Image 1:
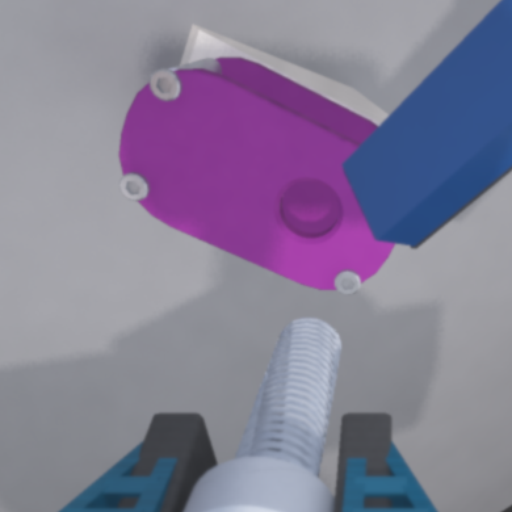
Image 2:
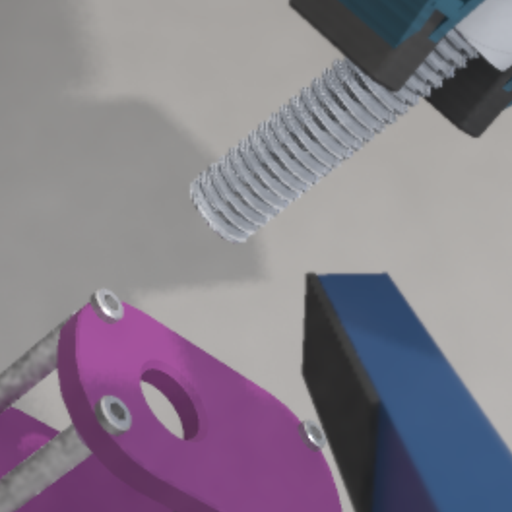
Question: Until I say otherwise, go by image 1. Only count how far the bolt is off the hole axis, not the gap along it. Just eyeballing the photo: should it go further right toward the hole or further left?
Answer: It should go further left.
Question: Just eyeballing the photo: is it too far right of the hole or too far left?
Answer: It's too far right.
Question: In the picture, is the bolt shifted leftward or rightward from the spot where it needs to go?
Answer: It's shifted rightward.
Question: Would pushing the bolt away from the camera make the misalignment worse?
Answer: Yes
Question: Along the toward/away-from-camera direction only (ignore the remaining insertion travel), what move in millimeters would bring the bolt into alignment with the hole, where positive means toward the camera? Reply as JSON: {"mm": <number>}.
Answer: {"mm": 17.5}
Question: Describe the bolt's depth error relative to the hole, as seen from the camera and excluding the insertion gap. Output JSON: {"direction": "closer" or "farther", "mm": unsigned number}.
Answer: {"direction": "farther", "mm": 17.5}
